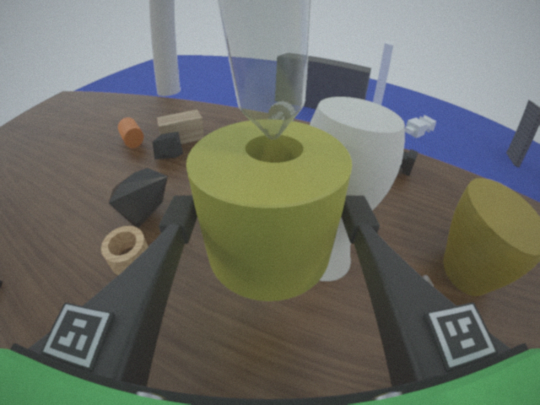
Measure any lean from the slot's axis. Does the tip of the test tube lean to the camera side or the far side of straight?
It leans to the far side, by 25.9°.

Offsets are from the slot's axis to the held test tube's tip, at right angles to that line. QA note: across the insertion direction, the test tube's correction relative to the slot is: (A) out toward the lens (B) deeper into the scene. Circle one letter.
A

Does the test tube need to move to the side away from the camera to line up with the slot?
No

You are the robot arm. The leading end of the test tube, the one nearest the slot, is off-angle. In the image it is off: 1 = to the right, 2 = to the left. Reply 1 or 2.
1

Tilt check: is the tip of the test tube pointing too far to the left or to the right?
right

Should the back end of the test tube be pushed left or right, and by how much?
Right, 2.3°
